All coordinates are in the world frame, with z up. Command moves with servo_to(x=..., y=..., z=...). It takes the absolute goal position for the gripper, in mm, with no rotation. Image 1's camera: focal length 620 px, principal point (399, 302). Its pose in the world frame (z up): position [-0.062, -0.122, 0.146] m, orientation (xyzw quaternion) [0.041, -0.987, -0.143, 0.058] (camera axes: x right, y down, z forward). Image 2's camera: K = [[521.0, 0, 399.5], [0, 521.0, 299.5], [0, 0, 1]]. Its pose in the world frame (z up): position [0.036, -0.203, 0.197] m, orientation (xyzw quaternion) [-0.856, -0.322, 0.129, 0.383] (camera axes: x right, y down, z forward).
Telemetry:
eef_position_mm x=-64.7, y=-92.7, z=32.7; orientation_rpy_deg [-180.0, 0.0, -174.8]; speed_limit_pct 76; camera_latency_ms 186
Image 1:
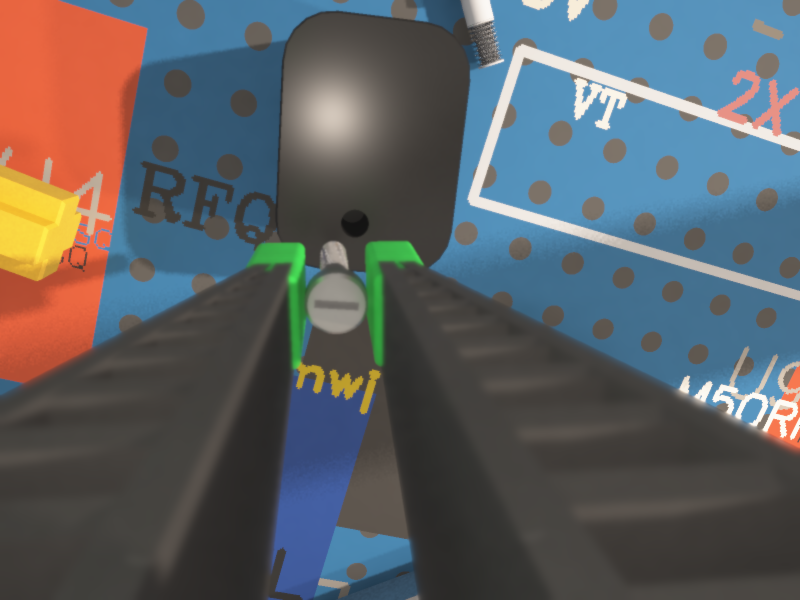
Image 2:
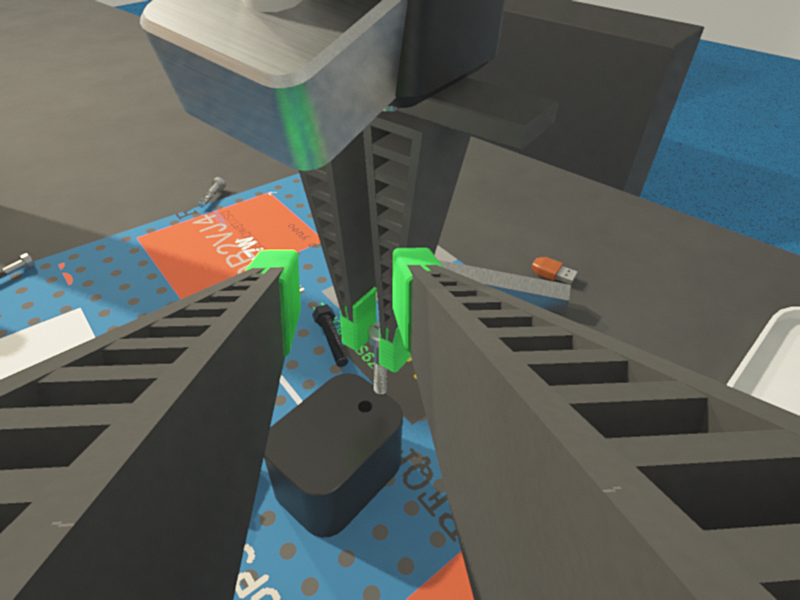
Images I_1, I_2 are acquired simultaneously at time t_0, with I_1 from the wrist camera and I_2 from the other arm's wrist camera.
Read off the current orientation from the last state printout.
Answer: [-180.0, 0.0, -174.8]
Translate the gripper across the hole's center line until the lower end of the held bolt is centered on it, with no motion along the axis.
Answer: servo_to(x=-69.8, y=-98.0, z=32.7)
